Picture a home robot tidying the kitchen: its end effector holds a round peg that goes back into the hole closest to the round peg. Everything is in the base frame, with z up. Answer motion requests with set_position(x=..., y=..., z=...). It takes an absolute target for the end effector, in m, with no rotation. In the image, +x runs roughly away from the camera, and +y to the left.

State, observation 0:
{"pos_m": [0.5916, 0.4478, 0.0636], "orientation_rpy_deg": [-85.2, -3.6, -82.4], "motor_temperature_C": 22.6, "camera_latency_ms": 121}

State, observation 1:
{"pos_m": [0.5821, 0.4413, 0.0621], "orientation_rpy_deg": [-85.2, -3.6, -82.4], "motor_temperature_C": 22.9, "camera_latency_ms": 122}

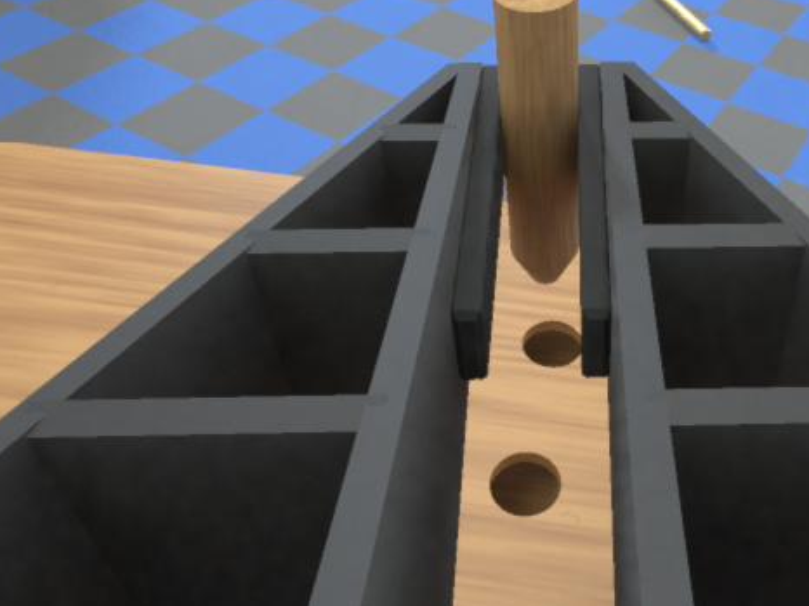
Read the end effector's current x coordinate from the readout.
0.5821
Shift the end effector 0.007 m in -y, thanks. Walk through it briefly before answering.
Now at [0.5821, 0.4413, 0.0621]
Move by [0.0000, -0.0070, 0.0000]
x: 0.5821 + 0.0000 = 0.5821
y: 0.4413 - 0.0070 = 0.4343
z: 0.0621 + 0.0000 = 0.0621
=> set_position(x=0.5821, y=0.4343, z=0.0621)
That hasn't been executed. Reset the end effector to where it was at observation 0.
set_position(x=0.5916, y=0.4478, z=0.0636)
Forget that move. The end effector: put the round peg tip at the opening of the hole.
set_position(x=0.5853, y=0.4427, z=0.0271)
